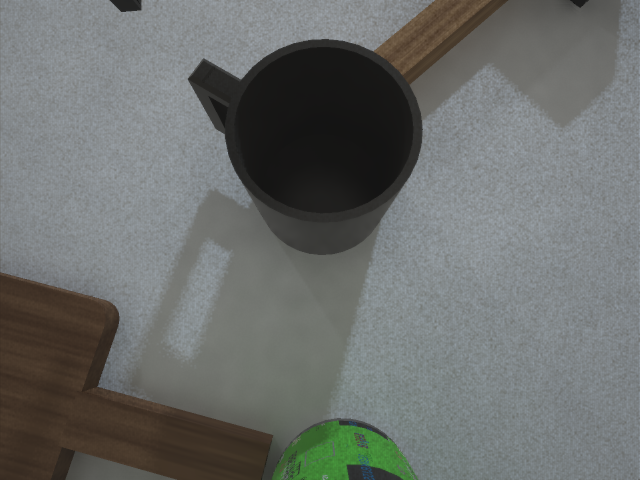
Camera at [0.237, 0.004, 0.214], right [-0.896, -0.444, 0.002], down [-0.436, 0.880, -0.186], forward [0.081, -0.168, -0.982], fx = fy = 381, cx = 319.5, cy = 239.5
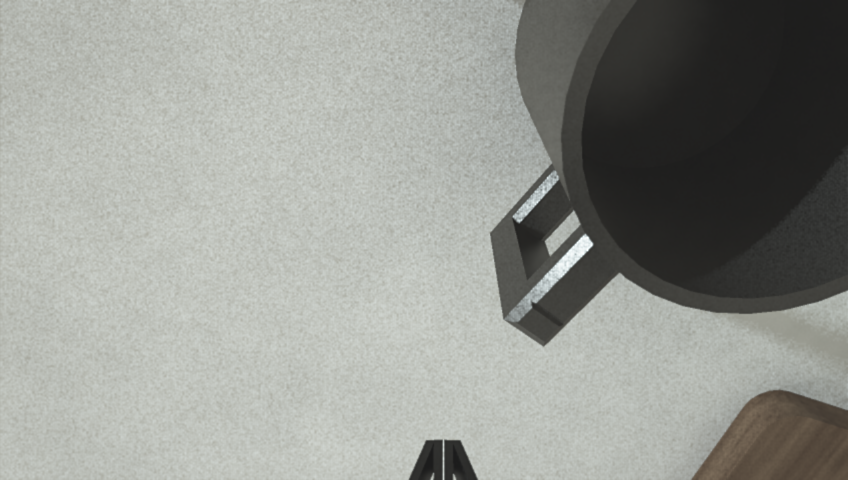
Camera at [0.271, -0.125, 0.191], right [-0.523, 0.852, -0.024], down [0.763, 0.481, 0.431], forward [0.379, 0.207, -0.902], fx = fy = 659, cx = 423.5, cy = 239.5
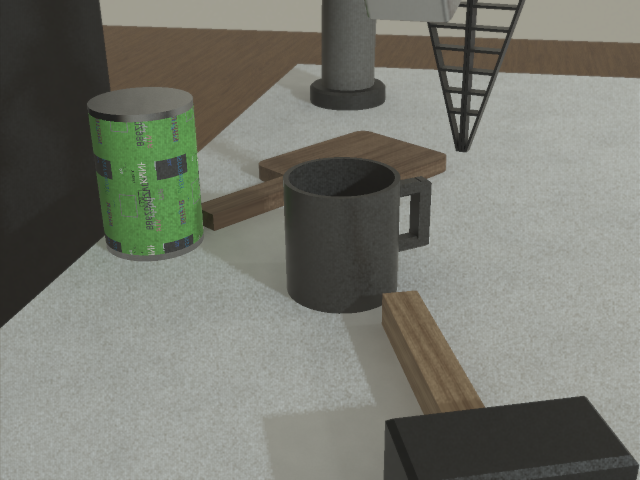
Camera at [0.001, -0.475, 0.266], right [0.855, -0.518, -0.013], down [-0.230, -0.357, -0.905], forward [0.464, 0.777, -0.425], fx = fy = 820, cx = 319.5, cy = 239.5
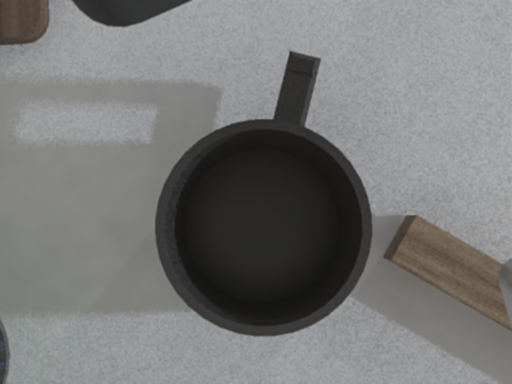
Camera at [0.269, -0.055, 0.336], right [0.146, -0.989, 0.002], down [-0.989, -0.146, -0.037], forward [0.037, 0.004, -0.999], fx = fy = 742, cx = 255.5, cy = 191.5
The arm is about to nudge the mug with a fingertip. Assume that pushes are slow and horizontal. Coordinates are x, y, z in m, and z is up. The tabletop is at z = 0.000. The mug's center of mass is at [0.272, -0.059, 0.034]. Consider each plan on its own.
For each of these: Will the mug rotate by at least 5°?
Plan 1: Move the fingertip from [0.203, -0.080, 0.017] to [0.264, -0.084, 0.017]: Yes.
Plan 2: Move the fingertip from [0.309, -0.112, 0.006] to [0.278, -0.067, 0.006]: No.
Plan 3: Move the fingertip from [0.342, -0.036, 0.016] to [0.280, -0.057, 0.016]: No.
